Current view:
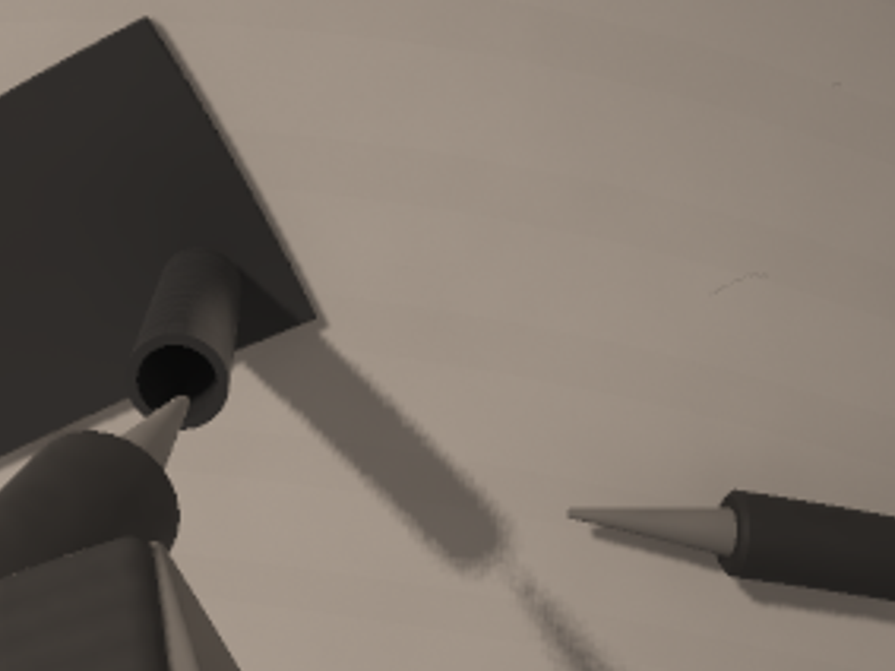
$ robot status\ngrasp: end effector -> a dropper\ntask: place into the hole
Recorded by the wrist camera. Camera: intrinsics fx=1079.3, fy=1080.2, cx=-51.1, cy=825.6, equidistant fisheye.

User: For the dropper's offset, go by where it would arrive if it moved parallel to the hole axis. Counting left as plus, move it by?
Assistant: 1.0 mm
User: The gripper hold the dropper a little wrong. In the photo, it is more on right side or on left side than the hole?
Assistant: Right side
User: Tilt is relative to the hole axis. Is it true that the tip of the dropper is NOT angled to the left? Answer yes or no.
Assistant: yes
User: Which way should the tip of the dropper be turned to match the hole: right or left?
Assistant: Left
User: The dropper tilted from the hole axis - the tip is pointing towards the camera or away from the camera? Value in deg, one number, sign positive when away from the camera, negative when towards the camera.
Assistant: 1
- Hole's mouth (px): [177, 382]
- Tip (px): [182, 401]
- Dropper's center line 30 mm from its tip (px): [88, 522]
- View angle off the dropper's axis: 23°
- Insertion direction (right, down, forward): [0.26, -0.69, 0.68]
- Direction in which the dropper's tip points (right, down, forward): [0.42, -0.63, 0.66]
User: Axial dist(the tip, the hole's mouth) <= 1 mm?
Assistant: No
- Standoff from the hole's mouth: 6.6 mm
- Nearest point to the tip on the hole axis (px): [171, 405]
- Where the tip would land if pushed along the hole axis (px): [187, 379]
